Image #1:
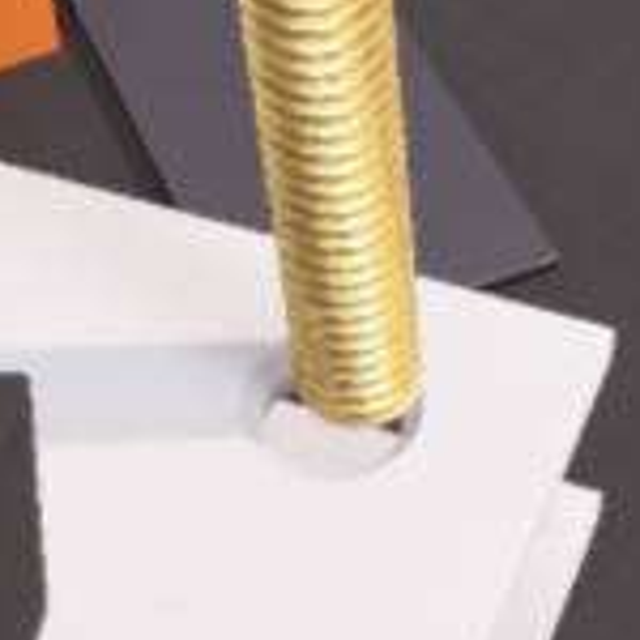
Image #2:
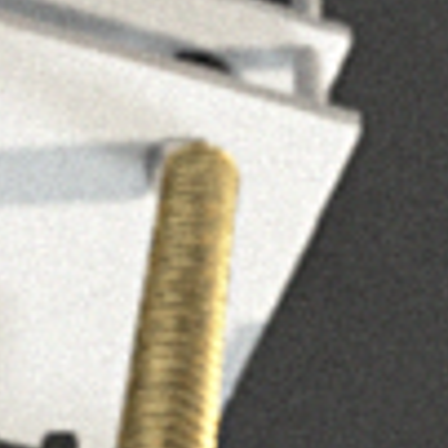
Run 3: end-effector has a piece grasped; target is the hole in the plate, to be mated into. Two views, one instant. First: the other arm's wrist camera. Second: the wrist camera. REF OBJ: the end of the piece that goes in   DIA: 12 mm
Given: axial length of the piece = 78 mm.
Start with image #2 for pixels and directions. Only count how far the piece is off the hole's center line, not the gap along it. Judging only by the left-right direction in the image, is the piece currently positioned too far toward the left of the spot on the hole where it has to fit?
No
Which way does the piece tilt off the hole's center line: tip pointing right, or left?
Right
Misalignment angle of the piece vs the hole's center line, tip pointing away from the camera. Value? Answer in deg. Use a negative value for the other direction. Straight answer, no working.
-2
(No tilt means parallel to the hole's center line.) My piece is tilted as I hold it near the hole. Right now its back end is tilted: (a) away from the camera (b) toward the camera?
a
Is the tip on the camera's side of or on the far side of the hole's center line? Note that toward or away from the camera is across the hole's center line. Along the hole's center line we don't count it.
Camera's side
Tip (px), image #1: (359, 381)
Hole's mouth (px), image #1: (331, 405)
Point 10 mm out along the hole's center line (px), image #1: (326, 333)
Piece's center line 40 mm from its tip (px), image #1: (323, 67)
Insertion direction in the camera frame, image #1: [0.00, 0.70, 0.71]
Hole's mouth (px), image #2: (185, 182)
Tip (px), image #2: (201, 170)
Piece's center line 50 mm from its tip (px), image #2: (166, 430)
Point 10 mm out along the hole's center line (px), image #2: (181, 223)
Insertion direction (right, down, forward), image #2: [0.02, -0.60, 0.80]
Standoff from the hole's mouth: 0.4 mm
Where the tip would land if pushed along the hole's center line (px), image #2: (201, 168)
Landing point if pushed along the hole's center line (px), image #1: (360, 383)
